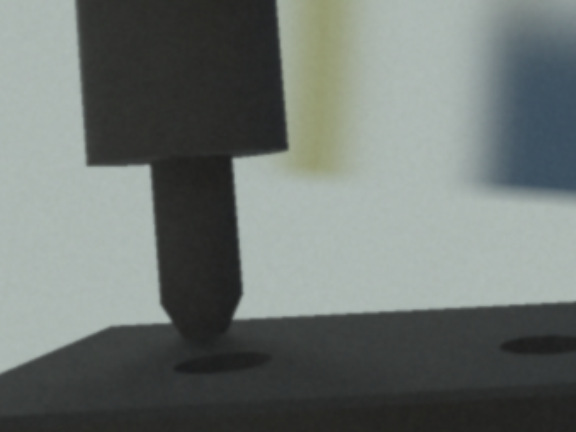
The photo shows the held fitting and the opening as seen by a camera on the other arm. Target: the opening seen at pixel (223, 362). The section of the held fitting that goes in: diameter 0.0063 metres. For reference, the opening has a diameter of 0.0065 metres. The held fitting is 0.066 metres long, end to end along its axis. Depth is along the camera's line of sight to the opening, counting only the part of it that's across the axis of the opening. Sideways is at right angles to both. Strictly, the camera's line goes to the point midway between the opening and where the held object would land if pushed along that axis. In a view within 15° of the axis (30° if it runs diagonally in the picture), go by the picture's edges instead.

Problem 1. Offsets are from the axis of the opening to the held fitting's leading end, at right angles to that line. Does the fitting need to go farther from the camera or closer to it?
Closer to the camera, by 11 mm.
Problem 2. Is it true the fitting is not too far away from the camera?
No
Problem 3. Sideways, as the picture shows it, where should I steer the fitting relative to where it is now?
Further right
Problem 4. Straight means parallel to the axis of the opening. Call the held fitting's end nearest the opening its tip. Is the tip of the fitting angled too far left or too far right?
Too far right
